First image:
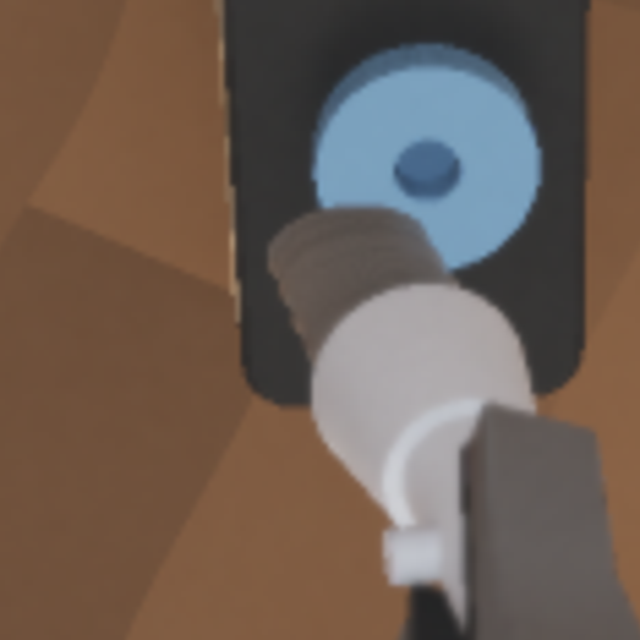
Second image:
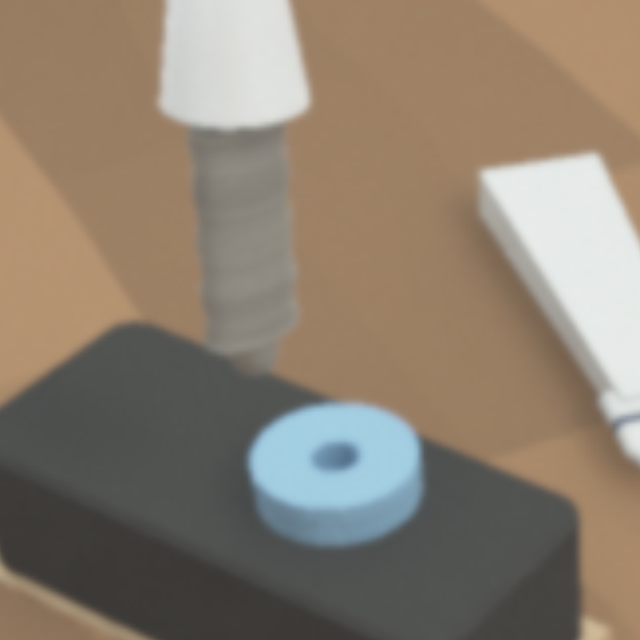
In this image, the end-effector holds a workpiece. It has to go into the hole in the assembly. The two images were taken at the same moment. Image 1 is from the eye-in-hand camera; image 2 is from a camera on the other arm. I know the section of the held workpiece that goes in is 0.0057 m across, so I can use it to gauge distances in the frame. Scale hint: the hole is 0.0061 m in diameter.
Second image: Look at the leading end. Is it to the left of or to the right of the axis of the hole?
Left

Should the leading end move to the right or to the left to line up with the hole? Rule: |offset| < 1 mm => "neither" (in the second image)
Right
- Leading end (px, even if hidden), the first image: (337, 229)
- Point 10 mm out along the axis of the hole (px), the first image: (434, 218)
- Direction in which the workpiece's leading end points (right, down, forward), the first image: [-0.18, -0.38, 0.91]
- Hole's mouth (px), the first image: (427, 172)

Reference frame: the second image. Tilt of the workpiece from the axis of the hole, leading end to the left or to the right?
Left
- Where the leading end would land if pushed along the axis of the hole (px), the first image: (332, 147)

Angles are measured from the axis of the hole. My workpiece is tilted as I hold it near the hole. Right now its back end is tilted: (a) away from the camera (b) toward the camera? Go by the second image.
a

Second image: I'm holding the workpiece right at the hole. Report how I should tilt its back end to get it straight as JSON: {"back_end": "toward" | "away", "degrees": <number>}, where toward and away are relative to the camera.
{"back_end": "toward", "degrees": 9}
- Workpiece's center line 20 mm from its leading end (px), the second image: (243, 205)
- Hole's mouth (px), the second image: (334, 455)
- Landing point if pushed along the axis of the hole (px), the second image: (271, 484)
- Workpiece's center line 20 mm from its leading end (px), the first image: (385, 321)
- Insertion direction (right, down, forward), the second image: [0.00, 0.74, 0.67]
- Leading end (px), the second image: (254, 367)
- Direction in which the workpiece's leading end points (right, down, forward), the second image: [-0.03, 0.84, 0.54]

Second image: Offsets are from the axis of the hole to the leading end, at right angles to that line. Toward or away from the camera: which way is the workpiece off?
Toward the camera

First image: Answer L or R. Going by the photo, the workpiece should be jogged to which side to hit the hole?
R

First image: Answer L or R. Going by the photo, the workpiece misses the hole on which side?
L

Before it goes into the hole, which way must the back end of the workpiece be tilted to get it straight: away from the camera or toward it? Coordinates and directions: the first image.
The back end must be tilted 3° away from the camera.
